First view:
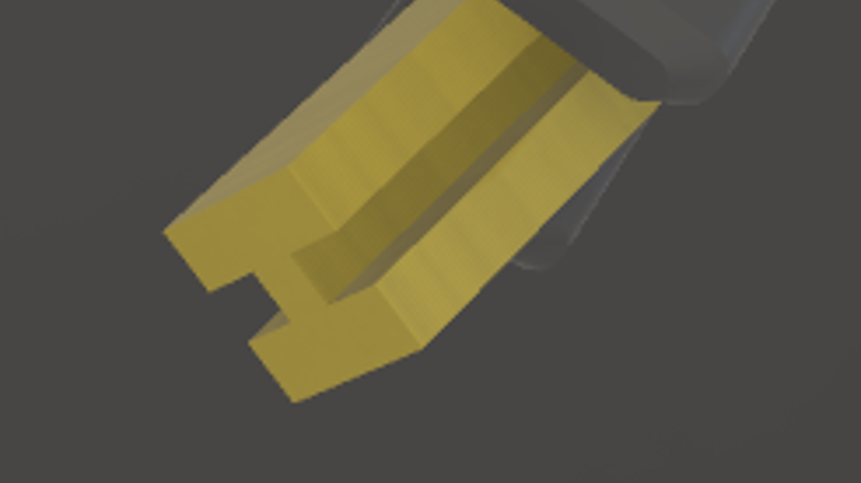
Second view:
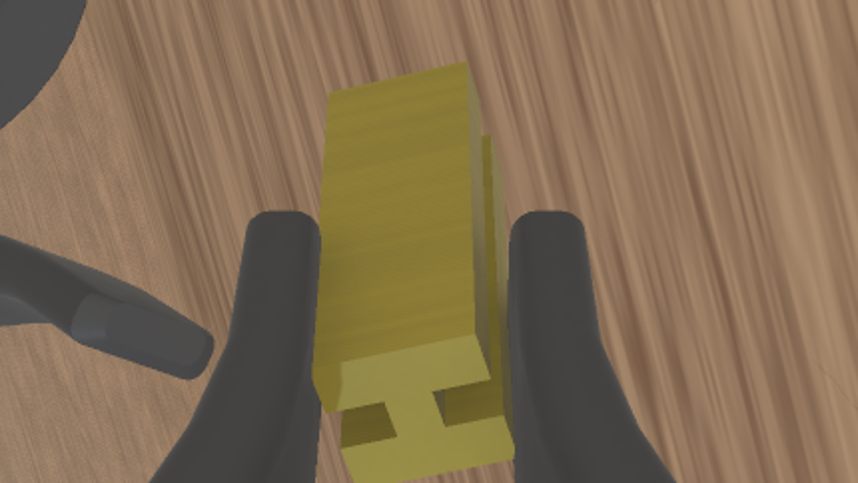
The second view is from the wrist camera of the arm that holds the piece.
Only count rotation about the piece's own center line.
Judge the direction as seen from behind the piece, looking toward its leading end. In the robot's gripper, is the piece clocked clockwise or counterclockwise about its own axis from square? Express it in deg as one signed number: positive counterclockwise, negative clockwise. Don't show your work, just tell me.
16
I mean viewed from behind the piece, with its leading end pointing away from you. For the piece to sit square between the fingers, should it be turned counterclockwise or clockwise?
clockwise
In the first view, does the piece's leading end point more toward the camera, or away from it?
toward
